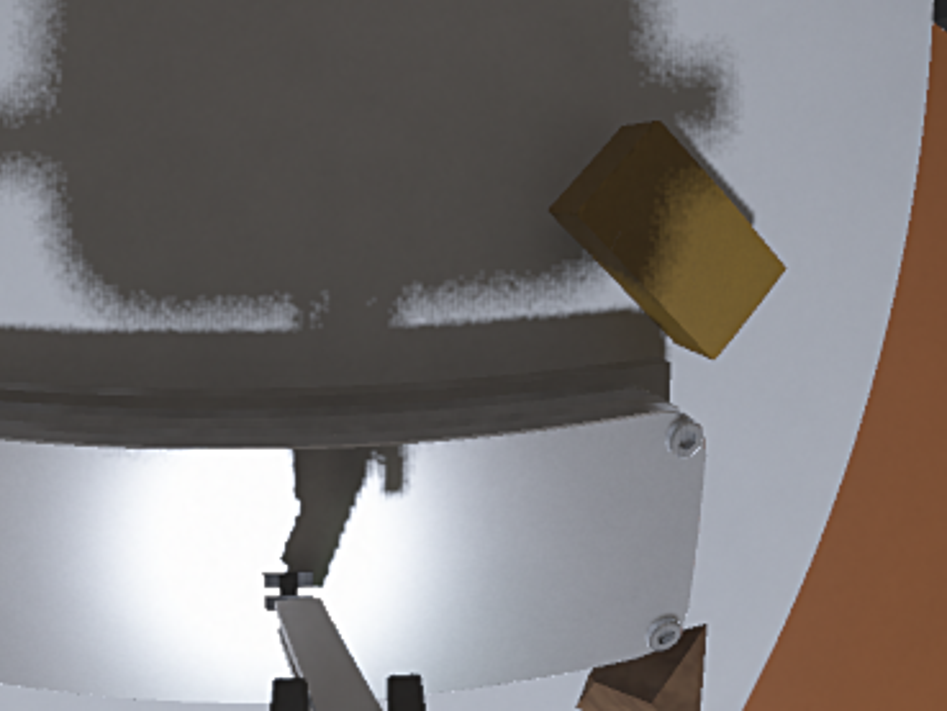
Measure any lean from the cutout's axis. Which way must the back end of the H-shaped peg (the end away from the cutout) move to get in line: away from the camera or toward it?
Away from the camera

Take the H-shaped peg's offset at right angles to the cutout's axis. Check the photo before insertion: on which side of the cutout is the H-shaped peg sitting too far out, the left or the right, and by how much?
The right, 1.6 mm

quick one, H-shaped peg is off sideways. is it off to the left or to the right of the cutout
to the right

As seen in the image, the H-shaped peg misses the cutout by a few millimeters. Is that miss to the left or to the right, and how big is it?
To the right, 1.6 mm

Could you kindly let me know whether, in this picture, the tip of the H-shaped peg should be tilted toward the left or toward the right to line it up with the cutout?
The tip should be tilted toward the right.

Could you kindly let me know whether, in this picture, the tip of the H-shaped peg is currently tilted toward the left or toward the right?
The tip is tilted toward the left.
